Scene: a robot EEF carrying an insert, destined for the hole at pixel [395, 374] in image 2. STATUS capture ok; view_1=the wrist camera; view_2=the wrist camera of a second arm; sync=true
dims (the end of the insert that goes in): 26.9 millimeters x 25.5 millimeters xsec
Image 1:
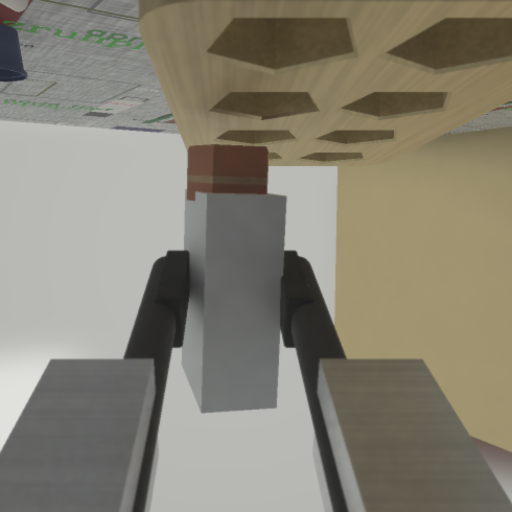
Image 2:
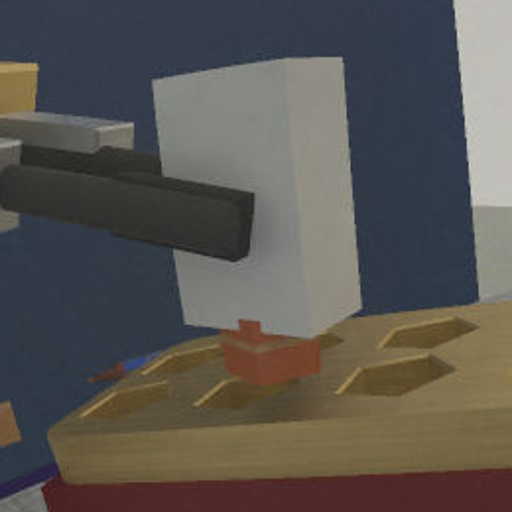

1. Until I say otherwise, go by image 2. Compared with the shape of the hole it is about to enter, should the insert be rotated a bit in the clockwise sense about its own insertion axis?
No
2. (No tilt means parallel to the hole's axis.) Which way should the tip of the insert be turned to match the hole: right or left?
Right
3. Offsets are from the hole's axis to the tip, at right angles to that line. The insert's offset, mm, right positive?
-30.0 mm
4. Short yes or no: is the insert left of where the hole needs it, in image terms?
Yes
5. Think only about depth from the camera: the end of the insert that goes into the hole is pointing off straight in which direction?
Away from the camera
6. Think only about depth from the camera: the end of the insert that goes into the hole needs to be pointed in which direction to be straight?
Toward the camera
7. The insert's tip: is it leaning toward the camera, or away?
away
